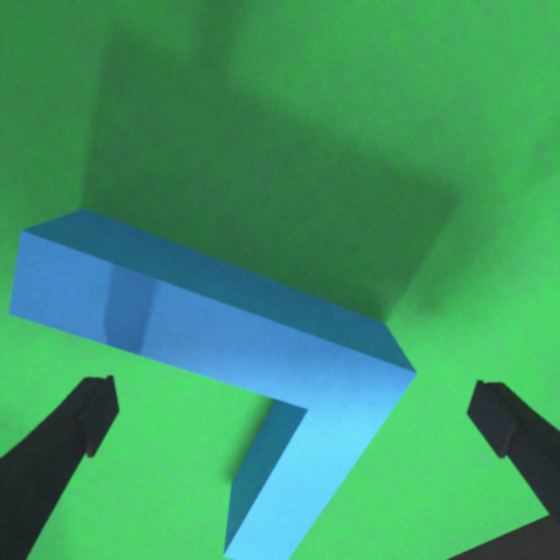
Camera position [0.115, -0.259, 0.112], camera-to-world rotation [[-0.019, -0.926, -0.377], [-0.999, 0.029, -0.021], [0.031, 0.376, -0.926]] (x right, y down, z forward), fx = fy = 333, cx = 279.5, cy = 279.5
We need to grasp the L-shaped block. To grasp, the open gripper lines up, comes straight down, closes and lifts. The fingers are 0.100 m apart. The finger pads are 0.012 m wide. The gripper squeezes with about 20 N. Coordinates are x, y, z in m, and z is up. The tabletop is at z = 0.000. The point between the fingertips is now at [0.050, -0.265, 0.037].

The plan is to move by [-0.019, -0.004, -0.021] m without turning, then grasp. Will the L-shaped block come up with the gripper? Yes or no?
Yes

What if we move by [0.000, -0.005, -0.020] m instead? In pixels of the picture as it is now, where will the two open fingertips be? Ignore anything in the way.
[157, 350] and [450, 354]
